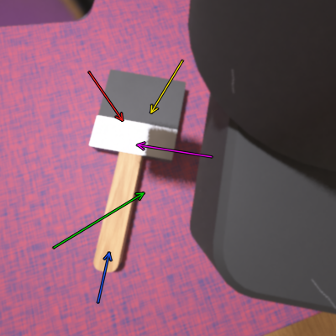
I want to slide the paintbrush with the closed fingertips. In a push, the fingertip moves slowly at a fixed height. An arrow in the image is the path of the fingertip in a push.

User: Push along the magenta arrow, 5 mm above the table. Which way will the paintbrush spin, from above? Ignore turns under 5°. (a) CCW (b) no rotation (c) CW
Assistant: b
